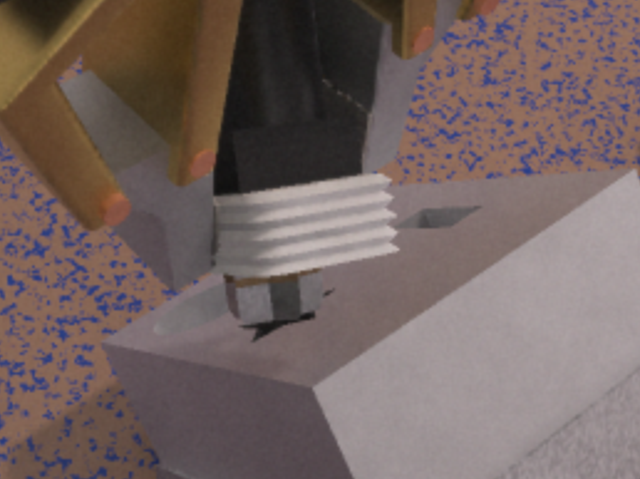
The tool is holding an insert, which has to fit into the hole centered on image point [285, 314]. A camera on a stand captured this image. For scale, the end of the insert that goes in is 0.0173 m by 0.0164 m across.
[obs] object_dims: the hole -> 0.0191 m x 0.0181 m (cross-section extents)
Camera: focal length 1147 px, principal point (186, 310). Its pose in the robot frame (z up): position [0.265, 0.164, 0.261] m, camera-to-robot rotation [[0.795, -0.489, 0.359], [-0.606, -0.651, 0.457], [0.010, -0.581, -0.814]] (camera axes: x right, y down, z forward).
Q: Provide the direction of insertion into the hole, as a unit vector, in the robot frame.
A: [0.00, -0.70, -0.71]
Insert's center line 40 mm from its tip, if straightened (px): (180, 107)
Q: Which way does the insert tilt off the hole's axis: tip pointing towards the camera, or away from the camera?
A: Towards
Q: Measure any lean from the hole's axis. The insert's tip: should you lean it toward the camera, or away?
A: away
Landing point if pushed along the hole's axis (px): (295, 358)
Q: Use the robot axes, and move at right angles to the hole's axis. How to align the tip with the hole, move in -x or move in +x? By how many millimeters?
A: +x, 13 mm
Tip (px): (275, 316)
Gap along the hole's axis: 9 mm
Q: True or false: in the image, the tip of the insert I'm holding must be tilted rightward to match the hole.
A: True
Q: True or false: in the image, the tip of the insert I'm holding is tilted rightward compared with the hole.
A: False
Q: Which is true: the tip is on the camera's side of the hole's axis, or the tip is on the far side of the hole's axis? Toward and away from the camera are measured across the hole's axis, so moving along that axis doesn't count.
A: Camera's side
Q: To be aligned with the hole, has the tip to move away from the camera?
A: Yes
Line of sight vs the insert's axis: 81°
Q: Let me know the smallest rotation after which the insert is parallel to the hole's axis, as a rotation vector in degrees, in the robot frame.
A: [-1, -13, 13]
